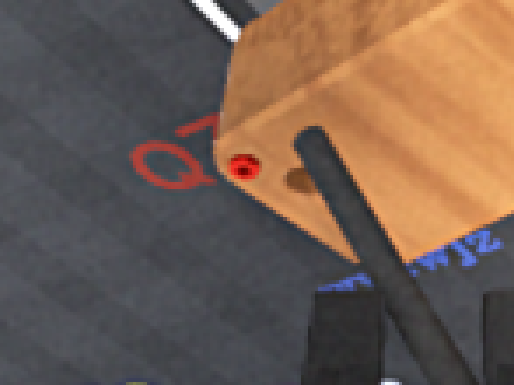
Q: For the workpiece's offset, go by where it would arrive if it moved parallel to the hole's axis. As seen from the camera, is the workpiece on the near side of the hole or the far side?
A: near

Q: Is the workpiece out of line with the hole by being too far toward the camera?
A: Yes

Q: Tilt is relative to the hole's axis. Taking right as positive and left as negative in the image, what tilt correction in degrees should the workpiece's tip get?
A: 29°
